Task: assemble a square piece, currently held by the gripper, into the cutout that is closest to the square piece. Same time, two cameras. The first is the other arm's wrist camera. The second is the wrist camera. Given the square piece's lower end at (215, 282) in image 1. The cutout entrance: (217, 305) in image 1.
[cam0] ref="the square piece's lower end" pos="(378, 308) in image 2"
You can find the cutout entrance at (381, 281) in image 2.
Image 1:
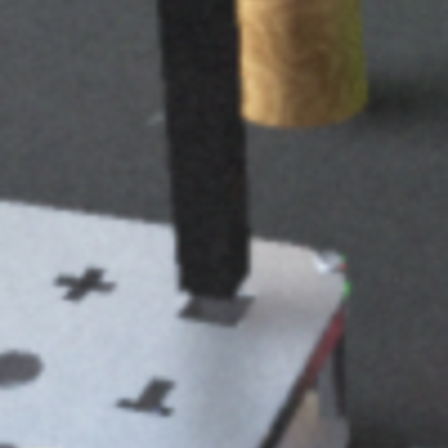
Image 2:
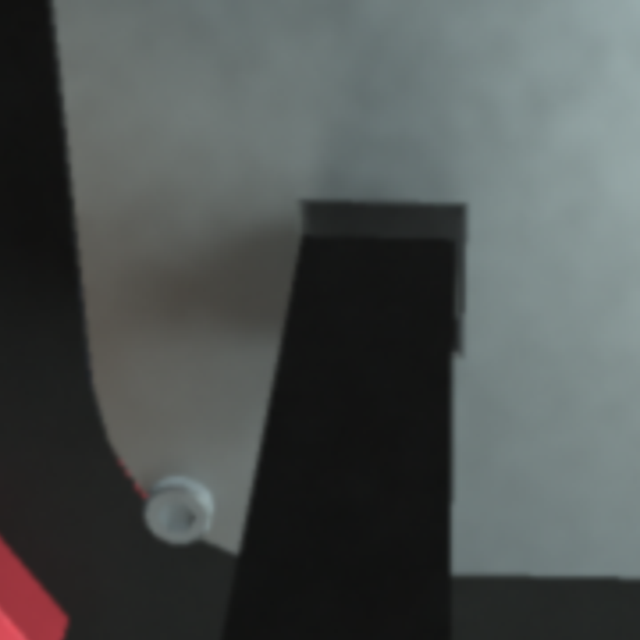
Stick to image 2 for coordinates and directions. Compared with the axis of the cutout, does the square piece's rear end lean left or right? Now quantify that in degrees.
0.0 degrees

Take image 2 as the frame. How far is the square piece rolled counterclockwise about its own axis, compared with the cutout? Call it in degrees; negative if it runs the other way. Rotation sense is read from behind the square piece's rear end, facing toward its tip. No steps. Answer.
0.0
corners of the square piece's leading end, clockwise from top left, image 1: (199, 264), (251, 272), (231, 301), (177, 293)
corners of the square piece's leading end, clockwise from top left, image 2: (301, 235), (455, 239), (452, 377), (305, 374)
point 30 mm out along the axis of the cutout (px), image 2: (358, 522)
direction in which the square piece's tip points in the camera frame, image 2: [-0.02, -0.56, 0.83]
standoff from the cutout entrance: 4.6 mm
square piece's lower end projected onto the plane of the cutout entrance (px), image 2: (381, 278)
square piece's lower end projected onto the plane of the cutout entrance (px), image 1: (216, 306)

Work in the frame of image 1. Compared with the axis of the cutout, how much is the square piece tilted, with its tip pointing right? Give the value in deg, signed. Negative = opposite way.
0.0

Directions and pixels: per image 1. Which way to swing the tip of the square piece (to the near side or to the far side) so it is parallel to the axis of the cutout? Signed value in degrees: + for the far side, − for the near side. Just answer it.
0.0
